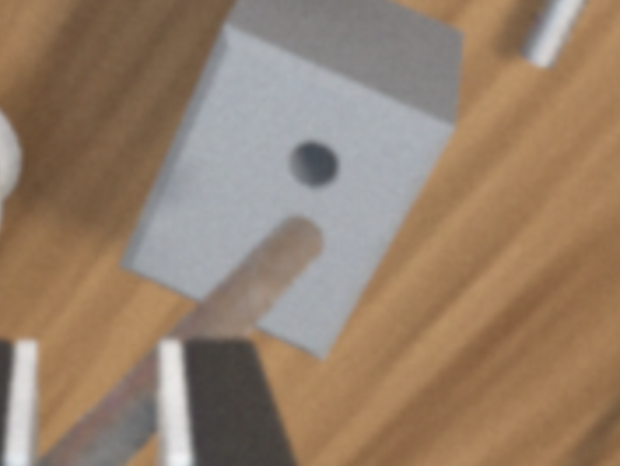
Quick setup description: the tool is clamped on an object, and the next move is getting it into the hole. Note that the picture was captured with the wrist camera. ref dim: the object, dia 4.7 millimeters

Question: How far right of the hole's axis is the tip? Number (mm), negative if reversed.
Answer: +1

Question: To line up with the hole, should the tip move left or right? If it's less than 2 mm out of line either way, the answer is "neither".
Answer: neither

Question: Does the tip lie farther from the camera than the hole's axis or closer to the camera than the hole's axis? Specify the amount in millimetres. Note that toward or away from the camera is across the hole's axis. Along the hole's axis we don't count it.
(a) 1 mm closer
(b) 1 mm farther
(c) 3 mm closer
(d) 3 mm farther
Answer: a

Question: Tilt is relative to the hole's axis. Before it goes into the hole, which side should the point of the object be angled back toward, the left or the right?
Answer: It should be angled back toward the left.

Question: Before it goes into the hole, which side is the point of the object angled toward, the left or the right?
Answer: It's angled toward the right.

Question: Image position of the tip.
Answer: [300, 238]

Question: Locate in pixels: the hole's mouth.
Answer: [312, 166]

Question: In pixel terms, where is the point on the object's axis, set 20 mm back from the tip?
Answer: [200, 341]

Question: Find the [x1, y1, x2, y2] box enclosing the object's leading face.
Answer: [276, 215, 324, 262]

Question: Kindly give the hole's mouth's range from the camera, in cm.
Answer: 13.9 cm

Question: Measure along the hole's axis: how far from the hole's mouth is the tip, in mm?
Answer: 18 mm

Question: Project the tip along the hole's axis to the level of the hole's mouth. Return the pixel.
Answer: [323, 158]
